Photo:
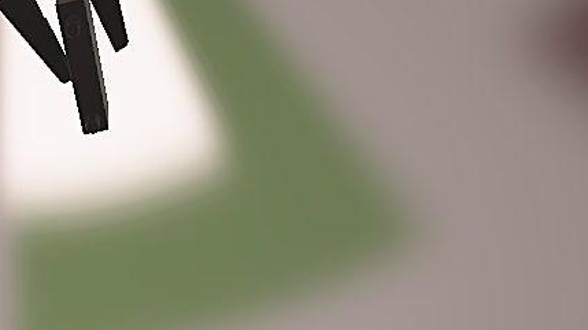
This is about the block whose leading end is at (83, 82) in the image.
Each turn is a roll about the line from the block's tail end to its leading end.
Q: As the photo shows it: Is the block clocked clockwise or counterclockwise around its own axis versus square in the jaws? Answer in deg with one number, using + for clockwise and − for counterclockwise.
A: 19
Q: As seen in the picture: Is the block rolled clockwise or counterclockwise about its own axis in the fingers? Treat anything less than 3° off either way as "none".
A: clockwise
